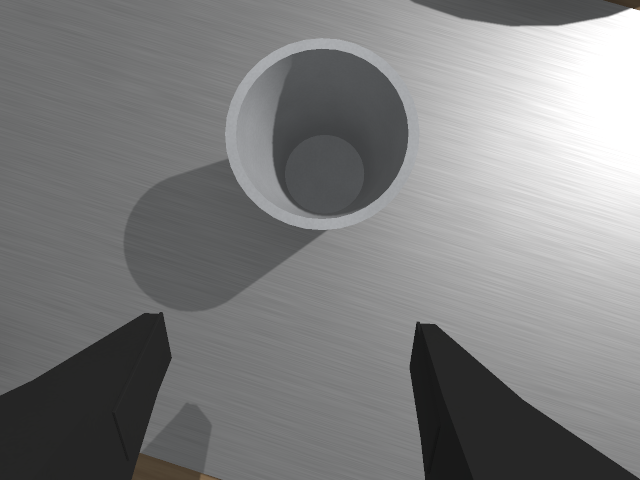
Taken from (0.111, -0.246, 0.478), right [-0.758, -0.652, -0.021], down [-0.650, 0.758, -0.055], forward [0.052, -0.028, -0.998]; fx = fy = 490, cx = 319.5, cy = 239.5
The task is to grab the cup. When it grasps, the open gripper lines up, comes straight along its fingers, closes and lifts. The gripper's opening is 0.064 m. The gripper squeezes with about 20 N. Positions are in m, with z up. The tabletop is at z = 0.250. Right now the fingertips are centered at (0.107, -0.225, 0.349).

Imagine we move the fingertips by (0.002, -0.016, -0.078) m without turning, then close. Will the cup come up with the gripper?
No.
